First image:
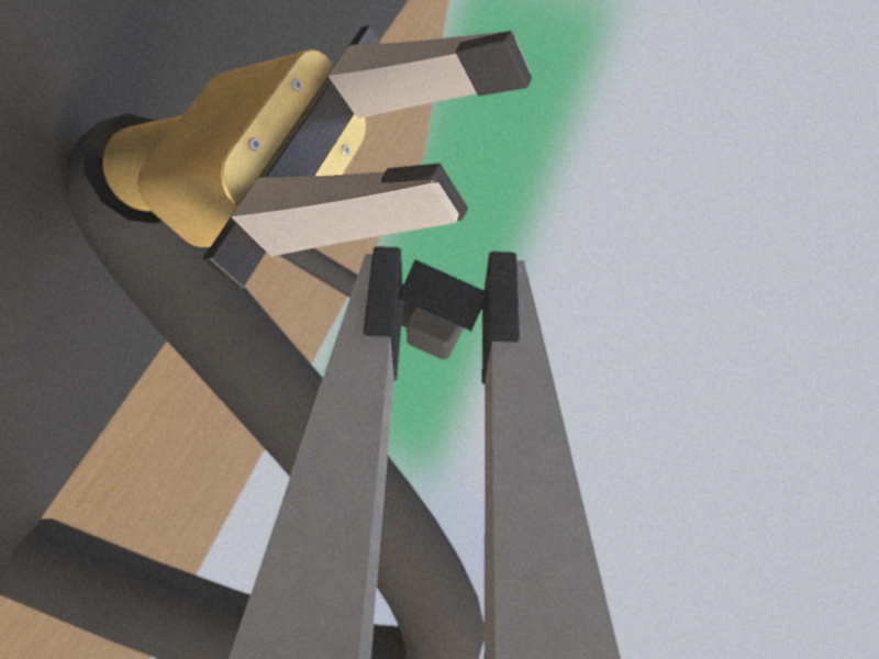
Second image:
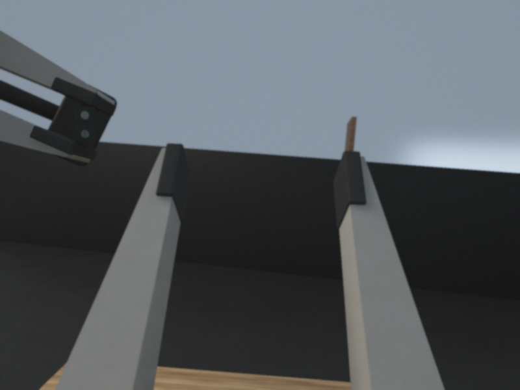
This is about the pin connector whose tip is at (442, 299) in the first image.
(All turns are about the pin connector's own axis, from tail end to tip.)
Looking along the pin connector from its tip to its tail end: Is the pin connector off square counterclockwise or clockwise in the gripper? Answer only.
Counterclockwise
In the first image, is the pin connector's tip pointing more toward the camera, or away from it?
Away
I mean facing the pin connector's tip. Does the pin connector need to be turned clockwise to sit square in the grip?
Yes
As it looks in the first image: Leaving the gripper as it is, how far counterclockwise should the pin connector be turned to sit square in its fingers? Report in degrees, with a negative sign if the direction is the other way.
22
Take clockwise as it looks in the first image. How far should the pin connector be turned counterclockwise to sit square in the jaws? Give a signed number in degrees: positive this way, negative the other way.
22
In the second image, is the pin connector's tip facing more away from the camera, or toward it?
Toward
